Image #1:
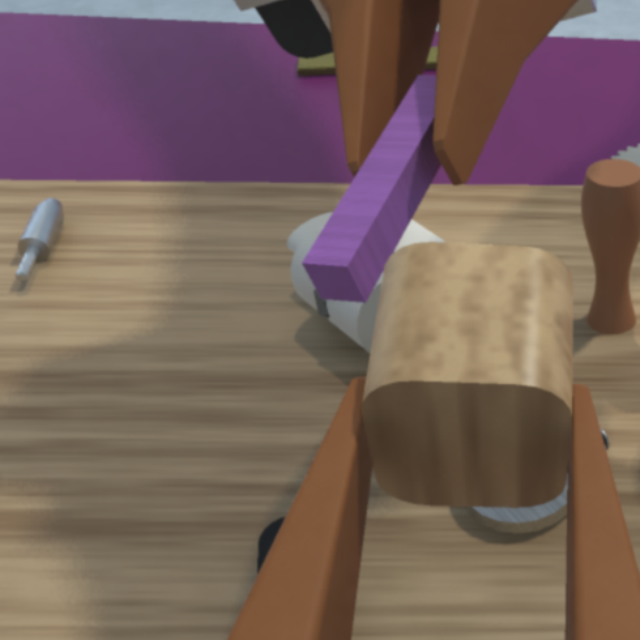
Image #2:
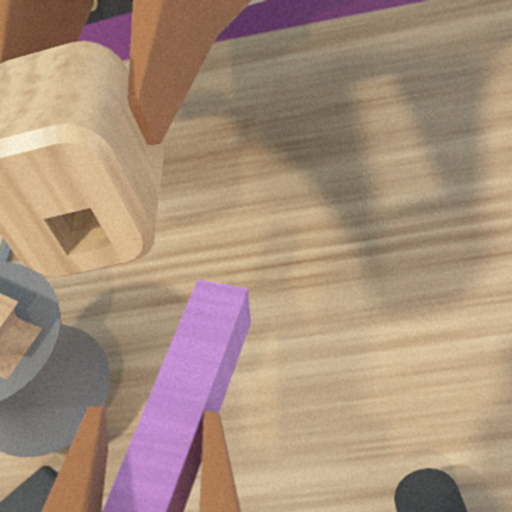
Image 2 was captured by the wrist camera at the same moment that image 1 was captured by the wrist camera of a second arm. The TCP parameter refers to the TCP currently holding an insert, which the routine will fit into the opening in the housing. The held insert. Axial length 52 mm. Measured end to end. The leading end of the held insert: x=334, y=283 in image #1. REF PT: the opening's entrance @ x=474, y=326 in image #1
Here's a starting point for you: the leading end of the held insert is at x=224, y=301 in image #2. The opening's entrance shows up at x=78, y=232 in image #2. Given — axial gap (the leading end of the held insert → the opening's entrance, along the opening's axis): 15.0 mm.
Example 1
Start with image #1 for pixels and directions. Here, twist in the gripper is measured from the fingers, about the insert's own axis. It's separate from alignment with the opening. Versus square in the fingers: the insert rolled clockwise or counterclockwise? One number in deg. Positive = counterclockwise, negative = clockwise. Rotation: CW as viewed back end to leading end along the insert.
7.5

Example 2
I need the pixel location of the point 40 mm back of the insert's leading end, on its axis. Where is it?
x=422, y=132

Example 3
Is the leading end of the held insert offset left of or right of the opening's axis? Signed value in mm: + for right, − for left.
-22.1

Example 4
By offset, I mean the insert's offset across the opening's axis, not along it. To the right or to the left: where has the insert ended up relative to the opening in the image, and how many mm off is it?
To the left, 22.1 mm

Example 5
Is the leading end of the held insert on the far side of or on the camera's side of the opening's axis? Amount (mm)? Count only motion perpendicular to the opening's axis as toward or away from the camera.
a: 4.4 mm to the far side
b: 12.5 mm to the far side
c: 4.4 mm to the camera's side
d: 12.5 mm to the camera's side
b

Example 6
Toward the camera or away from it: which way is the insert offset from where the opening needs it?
Away

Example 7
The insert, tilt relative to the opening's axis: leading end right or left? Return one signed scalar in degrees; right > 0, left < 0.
-15.0

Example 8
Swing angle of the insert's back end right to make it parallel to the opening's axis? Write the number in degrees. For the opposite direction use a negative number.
-15.0

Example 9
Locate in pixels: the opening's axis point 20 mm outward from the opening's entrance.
x=482, y=231

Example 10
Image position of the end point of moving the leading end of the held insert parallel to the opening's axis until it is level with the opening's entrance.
x=319, y=354

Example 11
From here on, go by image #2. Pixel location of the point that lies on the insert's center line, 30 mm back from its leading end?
x=166, y=454

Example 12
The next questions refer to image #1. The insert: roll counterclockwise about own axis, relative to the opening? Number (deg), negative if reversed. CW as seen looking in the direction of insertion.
-14.2

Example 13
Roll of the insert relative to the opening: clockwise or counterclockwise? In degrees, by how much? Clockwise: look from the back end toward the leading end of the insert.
Clockwise, 14.2°

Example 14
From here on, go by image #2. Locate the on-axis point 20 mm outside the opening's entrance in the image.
x=62, y=318

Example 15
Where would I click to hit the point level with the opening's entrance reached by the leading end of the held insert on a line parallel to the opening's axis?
x=227, y=238

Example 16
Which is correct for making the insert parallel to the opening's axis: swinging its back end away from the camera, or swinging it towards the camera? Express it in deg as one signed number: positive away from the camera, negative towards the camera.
-6.3

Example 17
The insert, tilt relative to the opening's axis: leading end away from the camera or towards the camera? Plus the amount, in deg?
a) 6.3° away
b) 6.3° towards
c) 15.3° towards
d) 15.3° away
b

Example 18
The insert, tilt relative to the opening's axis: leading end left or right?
Right

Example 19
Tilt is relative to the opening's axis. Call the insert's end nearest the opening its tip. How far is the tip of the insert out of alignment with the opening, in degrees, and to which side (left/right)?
14.2 degrees, right
